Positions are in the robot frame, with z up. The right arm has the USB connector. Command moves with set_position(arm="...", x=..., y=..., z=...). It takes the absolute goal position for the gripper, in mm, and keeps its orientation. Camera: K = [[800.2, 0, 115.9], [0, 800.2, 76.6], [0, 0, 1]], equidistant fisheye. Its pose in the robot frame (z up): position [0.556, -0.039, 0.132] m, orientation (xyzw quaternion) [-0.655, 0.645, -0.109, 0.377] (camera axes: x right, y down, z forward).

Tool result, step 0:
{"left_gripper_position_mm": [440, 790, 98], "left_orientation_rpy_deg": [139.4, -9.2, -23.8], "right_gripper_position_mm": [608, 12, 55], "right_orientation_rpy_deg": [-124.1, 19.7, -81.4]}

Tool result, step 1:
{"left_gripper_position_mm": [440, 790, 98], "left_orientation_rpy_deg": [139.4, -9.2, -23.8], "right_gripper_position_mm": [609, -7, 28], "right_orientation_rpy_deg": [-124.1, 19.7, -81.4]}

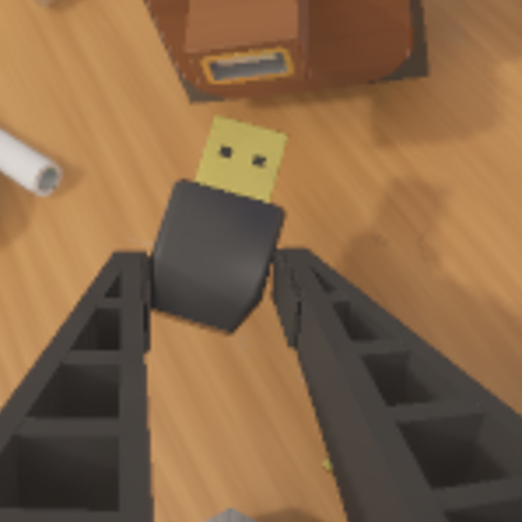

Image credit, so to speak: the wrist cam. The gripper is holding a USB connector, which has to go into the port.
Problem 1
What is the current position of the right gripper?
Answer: [609, -7, 28]

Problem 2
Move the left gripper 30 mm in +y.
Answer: set_position(arm="left", x=440, y=820, z=98)
